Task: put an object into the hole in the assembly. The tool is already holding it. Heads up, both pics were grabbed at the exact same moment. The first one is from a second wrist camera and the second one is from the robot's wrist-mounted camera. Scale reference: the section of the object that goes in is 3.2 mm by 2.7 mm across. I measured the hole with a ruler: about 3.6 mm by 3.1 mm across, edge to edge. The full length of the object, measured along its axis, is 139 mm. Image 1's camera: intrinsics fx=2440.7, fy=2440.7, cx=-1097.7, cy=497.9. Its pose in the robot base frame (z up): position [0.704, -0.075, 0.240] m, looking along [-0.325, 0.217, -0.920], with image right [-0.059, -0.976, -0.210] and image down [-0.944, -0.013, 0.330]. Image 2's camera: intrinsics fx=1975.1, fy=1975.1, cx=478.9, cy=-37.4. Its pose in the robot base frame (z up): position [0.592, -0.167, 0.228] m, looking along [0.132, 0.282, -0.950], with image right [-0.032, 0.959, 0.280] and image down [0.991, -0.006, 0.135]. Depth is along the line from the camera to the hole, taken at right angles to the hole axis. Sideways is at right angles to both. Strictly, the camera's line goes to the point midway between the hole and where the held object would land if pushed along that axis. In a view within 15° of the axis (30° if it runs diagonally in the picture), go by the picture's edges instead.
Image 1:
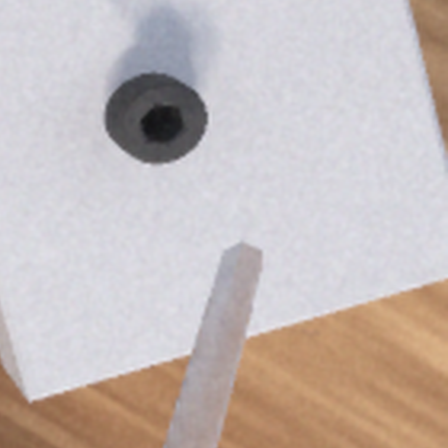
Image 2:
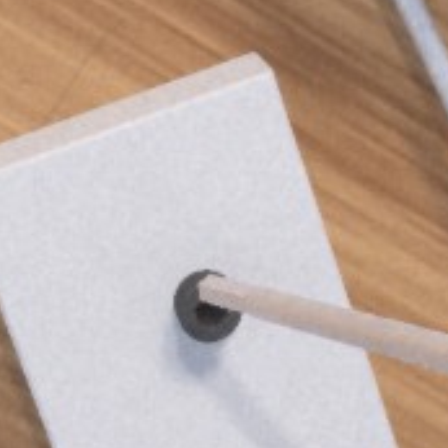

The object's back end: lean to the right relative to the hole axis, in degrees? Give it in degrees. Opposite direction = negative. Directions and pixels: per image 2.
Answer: 21
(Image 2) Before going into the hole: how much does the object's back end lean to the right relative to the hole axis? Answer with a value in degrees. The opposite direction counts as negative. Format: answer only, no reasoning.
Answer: 21
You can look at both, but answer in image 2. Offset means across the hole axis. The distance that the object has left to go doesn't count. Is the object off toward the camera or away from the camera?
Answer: toward the camera
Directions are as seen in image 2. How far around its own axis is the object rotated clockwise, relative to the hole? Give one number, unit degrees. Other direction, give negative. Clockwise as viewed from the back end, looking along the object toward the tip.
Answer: 13
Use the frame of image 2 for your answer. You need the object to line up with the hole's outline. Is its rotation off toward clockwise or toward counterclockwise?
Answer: It's off toward clockwise.
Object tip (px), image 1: (242, 259)
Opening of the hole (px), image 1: (163, 124)
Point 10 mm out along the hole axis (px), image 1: (196, 147)
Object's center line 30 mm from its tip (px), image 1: (200, 411)
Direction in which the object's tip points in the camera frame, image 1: [0.51, -0.43, 0.75]
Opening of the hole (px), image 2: (211, 313)
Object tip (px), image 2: (210, 288)
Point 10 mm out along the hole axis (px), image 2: (225, 341)
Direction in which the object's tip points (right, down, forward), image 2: [-0.58, 0.01, 0.81]
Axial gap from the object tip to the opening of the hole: 16.2 mm
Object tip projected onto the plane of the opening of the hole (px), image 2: (188, 245)
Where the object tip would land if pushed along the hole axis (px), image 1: (186, 213)
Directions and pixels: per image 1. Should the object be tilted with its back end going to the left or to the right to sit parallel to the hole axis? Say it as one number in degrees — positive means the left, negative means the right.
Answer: -19
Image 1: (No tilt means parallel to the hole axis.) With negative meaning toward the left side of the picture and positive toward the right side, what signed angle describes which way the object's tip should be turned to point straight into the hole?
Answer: -19°
